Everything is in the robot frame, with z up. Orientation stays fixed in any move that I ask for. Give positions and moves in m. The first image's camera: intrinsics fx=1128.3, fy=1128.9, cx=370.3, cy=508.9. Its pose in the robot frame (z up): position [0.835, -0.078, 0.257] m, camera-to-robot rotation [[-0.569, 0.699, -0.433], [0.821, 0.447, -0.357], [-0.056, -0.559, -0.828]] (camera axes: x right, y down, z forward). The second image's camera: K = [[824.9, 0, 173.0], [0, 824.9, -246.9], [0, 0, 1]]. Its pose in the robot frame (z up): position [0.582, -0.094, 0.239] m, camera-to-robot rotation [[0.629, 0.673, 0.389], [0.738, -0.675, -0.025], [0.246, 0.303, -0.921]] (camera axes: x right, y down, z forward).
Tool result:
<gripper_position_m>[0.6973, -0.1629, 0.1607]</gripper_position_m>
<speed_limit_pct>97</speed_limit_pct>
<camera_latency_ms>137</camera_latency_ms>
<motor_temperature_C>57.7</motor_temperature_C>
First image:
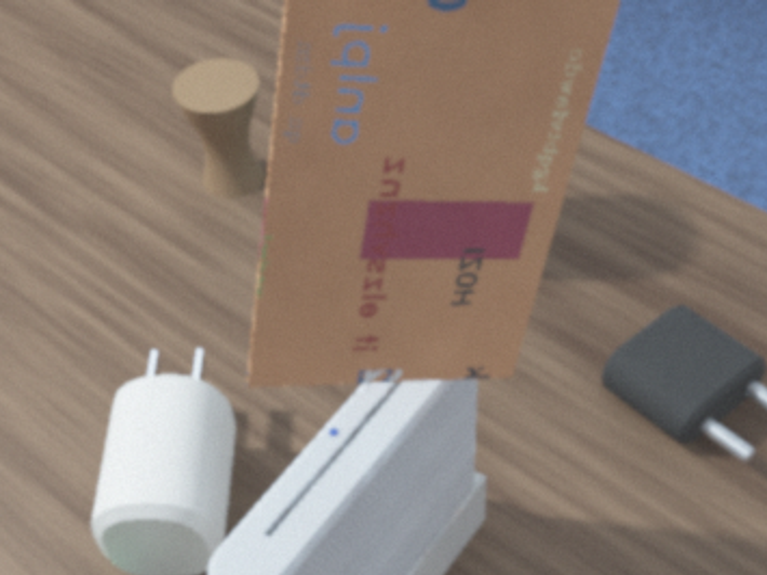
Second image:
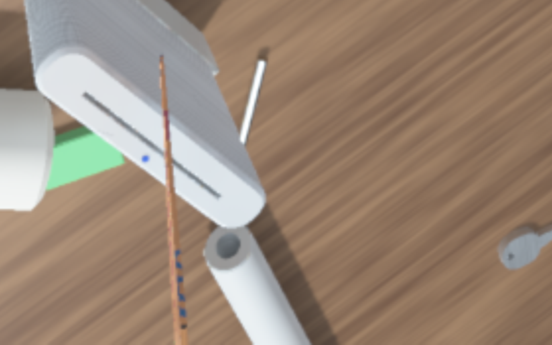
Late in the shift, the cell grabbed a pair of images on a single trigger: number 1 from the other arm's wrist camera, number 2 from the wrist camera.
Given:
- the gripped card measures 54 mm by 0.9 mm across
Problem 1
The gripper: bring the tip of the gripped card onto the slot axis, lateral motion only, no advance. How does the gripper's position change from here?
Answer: [0.0068, -0.0049, 0.0000]
